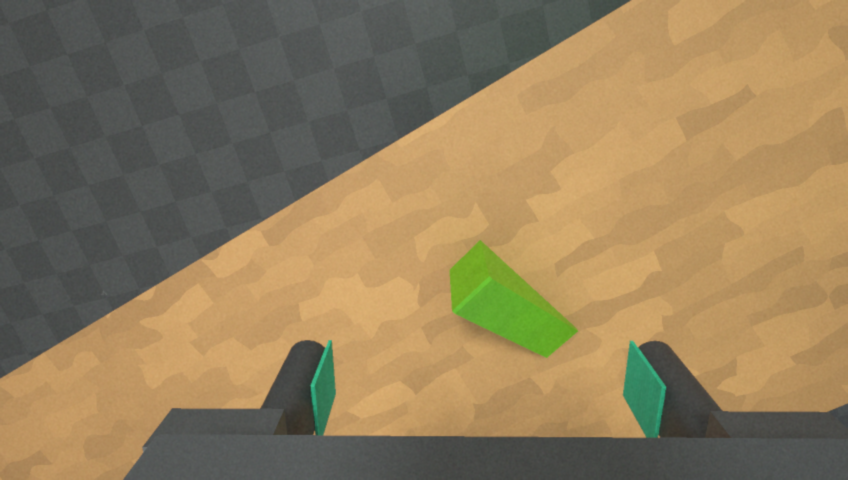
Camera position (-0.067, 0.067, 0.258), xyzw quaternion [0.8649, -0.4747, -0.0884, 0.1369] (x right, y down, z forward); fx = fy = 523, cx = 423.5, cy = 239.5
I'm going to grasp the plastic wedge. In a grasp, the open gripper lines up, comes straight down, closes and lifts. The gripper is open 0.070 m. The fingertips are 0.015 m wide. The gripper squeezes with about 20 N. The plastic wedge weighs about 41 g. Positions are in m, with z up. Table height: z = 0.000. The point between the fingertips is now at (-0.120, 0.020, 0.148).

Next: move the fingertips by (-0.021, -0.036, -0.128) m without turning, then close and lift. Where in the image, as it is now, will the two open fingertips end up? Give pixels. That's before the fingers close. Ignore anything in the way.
(424, 290) and (566, 290)

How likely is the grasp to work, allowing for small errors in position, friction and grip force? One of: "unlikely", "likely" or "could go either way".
likely
